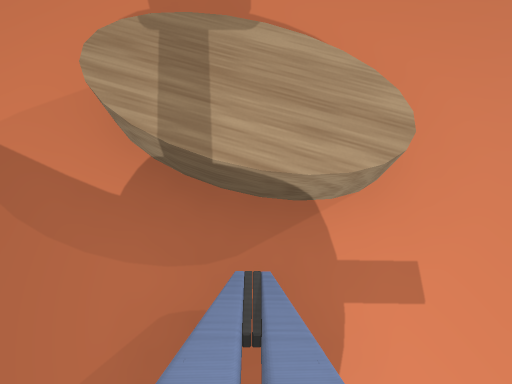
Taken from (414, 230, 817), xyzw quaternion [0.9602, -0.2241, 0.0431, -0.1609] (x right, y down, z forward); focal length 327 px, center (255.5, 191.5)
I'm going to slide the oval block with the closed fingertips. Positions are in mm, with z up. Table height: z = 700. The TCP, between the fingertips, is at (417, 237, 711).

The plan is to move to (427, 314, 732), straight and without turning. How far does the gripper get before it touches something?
About 34 mm
